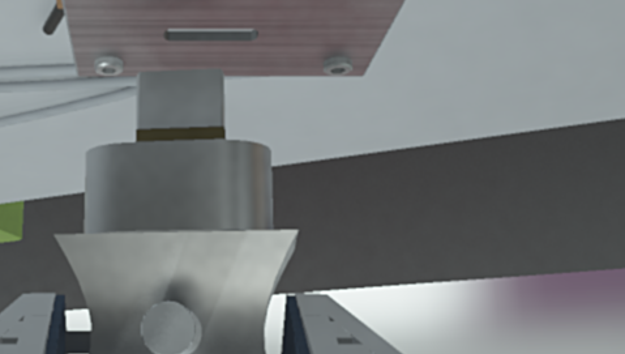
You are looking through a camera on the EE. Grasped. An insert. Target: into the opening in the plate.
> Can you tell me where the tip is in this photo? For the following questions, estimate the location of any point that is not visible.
[180, 72]
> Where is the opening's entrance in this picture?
[210, 35]
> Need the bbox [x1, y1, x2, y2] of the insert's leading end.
[138, 68, 222, 77]
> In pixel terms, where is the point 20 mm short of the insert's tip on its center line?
[181, 211]
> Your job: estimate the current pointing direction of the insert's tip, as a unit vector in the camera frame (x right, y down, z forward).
[0.00, -0.98, 0.19]
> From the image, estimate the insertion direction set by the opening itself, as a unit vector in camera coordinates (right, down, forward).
[0.00, -0.96, 0.28]
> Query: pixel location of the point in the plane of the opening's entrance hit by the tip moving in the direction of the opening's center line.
[180, 30]
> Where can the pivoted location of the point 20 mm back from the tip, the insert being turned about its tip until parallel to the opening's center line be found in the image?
[181, 208]
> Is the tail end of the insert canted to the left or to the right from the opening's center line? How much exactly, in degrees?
0.3 degrees left
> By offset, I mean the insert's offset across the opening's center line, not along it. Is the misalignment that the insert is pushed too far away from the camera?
No
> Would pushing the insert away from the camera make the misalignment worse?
No
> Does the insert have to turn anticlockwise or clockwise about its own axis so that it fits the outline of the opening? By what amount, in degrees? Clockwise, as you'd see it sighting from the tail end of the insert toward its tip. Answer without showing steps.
7.5 degrees clockwise
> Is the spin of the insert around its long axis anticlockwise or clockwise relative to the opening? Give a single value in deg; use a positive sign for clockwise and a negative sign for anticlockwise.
-7.5
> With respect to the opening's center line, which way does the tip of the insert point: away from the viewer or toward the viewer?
Toward
